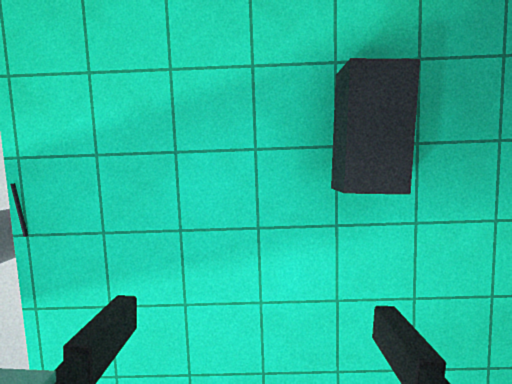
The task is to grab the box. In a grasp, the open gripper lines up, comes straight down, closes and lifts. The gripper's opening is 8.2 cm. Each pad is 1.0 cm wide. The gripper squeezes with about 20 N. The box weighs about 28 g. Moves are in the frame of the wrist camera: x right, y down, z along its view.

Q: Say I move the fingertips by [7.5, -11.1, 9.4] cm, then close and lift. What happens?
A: It's held firmly, and lifts cleanly.

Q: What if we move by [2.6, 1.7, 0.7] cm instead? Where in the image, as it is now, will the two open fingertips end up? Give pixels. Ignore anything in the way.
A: [213, 351] and [434, 360]

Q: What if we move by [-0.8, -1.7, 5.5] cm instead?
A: [162, 239] and [316, 245]

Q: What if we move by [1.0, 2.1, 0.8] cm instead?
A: [172, 359] and [391, 369]

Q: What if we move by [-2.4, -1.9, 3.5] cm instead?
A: [115, 240] and [290, 247]

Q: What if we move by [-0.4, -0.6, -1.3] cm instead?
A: [106, 311] and [376, 322]

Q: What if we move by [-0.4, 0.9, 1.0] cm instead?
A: [136, 325] and [350, 334]

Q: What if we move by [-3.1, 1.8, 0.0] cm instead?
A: [49, 363] and [284, 373]

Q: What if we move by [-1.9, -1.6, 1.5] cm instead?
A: [103, 258] and [309, 266]
